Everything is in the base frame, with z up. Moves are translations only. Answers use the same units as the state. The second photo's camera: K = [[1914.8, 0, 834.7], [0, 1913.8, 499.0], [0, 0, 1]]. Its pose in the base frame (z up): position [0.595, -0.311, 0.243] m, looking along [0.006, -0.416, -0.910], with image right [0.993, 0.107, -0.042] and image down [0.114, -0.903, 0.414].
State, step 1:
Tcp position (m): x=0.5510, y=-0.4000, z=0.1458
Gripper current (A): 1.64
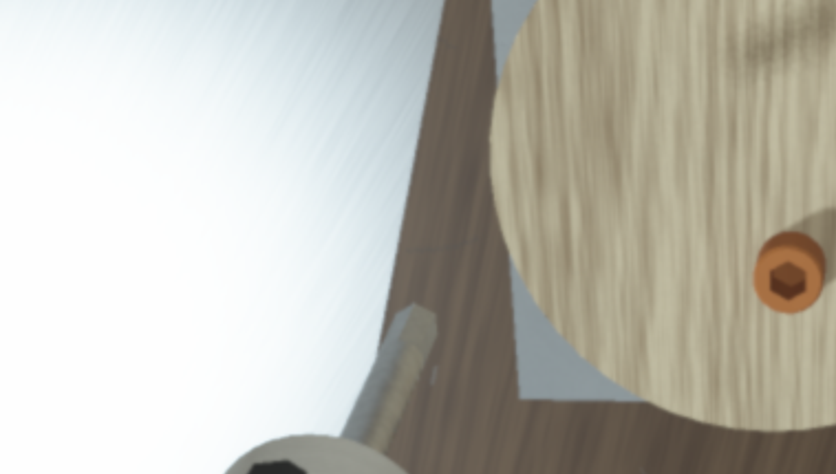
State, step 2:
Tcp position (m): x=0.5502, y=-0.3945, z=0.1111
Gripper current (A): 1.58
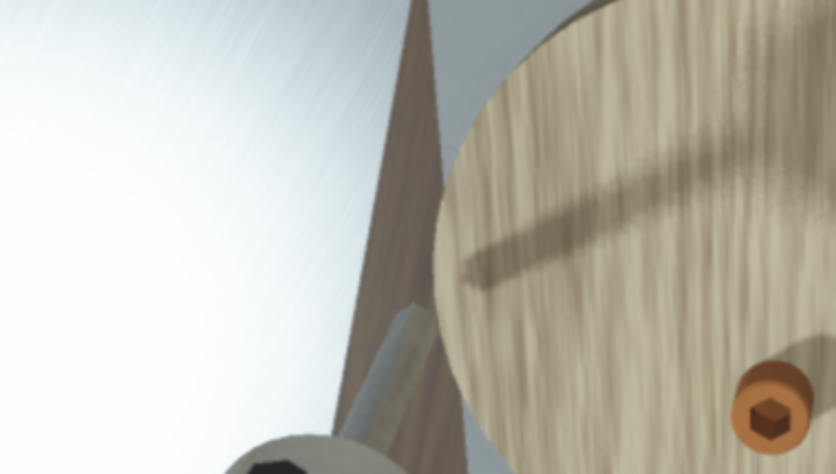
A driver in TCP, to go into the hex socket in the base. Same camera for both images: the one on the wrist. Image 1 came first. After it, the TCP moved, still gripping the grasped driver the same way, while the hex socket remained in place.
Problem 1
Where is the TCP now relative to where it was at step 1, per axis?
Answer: x=-0.0008, y=0.0055, z=-0.0347
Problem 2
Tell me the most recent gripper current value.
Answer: 1.58 A
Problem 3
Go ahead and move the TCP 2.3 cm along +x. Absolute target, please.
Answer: x=0.5732, y=-0.3945, z=0.1111
